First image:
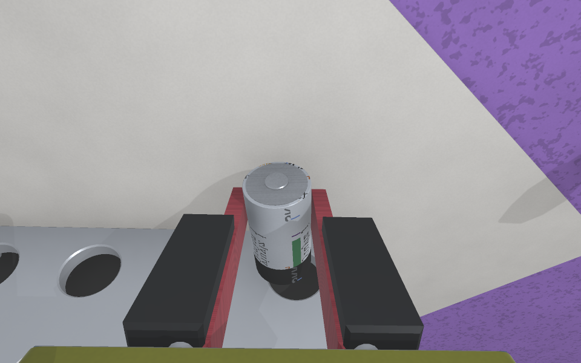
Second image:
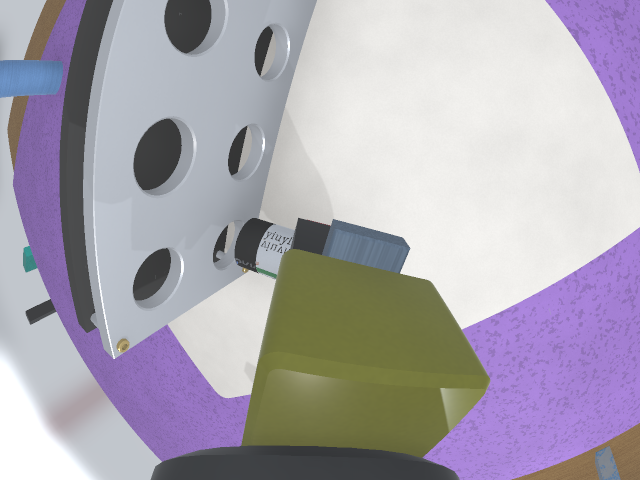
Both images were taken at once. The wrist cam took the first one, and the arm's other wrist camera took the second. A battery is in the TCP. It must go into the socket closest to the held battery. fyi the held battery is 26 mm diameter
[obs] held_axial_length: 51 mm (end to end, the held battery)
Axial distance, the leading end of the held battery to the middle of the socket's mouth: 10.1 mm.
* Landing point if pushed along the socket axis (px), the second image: [232, 234]
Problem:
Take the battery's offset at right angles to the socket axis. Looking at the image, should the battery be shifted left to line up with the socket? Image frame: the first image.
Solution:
No
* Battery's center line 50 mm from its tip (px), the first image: [276, 182]
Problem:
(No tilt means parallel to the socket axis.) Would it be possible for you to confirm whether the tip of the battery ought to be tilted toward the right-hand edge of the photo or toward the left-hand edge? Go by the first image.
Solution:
It ought to be tilted toward the left-hand edge.
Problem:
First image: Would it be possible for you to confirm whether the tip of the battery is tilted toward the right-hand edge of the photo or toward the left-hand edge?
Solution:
It is tilted toward the right-hand edge.
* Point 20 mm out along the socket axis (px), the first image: [297, 249]
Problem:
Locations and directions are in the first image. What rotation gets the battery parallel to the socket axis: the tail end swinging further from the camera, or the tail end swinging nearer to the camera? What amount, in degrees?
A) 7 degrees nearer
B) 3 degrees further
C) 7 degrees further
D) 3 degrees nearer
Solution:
D
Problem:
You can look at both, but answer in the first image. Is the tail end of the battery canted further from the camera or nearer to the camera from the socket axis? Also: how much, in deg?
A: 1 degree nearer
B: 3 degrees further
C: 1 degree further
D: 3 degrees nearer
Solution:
B
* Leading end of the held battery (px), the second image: [247, 242]
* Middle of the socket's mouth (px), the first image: [295, 272]
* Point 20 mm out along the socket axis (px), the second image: [261, 260]
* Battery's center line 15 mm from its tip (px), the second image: [273, 250]
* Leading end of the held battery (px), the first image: [283, 260]
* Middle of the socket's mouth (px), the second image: [230, 245]
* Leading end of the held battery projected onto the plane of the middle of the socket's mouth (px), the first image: [283, 272]
